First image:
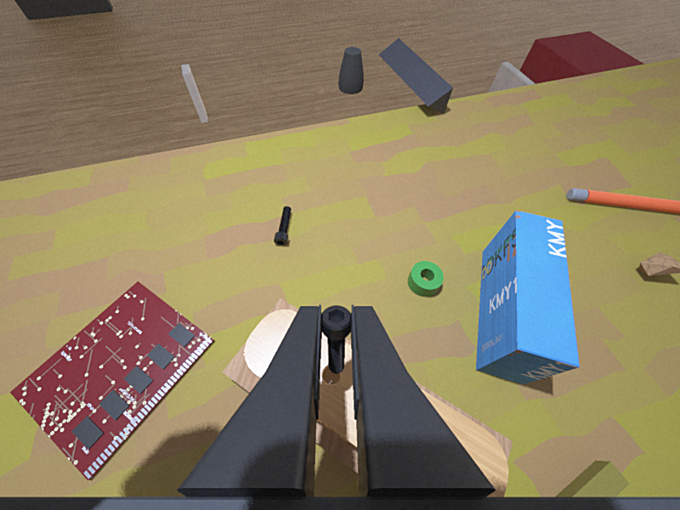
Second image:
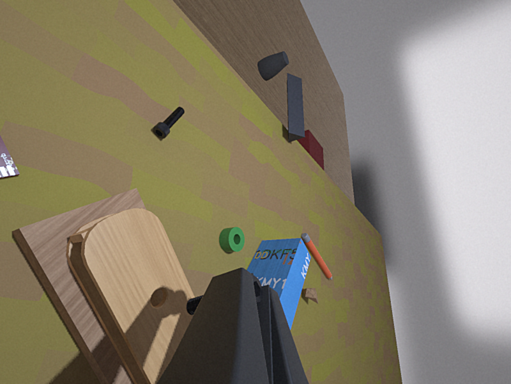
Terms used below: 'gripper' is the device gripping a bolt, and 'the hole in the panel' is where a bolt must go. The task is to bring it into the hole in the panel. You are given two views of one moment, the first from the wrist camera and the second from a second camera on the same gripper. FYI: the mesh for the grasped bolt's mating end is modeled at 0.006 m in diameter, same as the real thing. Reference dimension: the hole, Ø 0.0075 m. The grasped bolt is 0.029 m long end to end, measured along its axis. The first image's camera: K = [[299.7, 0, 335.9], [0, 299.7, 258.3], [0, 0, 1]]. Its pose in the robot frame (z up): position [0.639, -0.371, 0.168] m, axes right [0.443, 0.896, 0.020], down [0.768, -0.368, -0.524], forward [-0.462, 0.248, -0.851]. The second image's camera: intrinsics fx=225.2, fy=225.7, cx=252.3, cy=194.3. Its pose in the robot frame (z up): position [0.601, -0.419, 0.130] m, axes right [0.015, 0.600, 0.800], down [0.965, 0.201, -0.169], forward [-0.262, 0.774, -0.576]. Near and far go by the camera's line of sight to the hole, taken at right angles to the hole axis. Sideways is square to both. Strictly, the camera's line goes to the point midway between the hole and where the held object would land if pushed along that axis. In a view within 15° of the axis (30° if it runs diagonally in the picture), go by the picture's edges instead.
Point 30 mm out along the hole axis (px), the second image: (207, 305)
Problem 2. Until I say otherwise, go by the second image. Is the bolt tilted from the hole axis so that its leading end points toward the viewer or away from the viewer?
Toward
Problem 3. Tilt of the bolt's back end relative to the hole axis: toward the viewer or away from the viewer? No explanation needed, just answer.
Away
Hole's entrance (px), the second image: (159, 297)
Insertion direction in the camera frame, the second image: [-0.80, 0.17, 0.58]
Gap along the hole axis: 20.1 mm
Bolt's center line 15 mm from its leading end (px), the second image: (222, 298)
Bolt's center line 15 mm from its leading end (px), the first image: (336, 343)
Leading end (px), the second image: (191, 306)
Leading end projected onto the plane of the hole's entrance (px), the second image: (161, 301)
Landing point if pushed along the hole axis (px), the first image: (335, 377)
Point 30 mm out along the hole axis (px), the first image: (331, 357)
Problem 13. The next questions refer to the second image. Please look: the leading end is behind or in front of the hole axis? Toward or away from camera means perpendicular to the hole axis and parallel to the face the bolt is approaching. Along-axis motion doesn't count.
Behind
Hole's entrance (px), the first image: (331, 374)
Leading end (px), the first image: (336, 366)
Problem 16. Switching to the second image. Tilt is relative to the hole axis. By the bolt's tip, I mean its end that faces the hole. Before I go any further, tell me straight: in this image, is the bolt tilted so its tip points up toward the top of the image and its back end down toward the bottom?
No
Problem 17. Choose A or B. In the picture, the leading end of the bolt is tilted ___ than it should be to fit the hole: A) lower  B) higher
A
